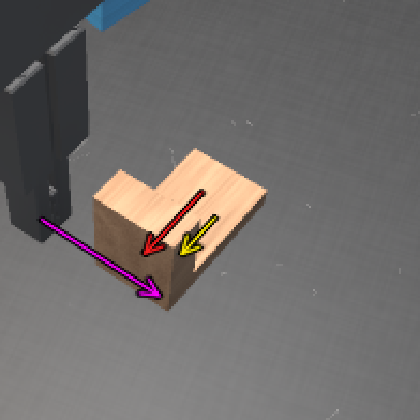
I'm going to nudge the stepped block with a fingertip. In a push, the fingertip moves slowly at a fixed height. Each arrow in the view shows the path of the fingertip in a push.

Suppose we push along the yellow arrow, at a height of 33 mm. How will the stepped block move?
It slides, and turns clockwise by about 20° (seen from above).
